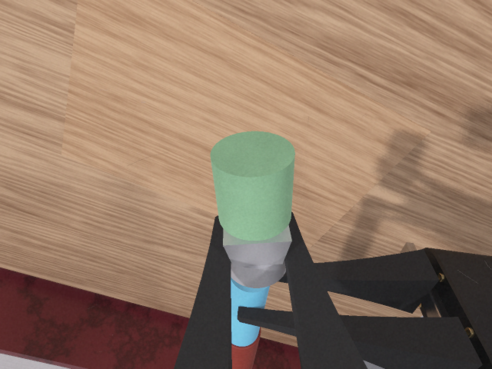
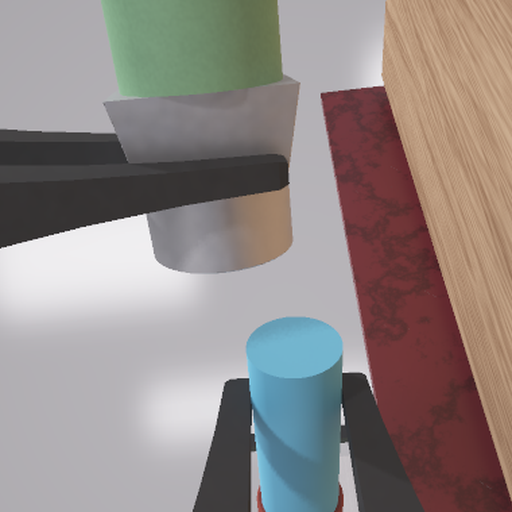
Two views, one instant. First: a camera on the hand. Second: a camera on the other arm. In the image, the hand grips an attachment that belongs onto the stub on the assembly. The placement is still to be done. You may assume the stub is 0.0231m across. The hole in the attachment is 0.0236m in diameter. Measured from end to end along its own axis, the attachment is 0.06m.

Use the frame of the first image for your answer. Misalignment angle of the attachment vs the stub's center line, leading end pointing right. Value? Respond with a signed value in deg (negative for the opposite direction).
+7.9
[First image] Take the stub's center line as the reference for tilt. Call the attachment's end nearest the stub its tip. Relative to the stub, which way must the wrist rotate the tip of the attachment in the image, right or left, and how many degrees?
Left, 7.9 degrees
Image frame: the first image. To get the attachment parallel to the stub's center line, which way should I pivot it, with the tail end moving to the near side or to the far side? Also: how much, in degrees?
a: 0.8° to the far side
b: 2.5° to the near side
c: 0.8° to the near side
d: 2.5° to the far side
d
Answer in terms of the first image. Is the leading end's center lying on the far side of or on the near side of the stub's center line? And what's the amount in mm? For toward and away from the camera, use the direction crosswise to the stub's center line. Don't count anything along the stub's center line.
Near side, 14 mm
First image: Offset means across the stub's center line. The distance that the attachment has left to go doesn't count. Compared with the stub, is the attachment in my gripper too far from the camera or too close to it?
It's too close to the camera.
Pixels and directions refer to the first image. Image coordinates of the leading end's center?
(256, 261)
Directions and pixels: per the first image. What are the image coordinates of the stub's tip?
(250, 274)
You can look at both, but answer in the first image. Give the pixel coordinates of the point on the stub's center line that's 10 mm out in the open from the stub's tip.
(252, 262)
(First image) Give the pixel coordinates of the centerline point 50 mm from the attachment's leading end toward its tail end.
(253, 174)
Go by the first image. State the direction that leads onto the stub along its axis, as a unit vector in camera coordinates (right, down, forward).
[-0.10, 0.79, 0.60]
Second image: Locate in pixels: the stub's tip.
(294, 345)
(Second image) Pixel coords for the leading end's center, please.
(224, 246)
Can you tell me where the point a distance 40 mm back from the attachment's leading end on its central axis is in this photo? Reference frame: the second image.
(194, 24)
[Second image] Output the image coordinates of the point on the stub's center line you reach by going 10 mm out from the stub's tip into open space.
(293, 310)
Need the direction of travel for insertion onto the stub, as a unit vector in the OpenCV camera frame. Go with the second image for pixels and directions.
[0.04, 0.80, 0.60]
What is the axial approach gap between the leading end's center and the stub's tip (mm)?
28 mm
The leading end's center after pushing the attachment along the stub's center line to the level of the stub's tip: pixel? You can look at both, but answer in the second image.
(236, 349)
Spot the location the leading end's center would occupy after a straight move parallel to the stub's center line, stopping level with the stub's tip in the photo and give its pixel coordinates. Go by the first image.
(250, 296)
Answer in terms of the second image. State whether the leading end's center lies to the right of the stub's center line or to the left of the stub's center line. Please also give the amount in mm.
Left, 14 mm
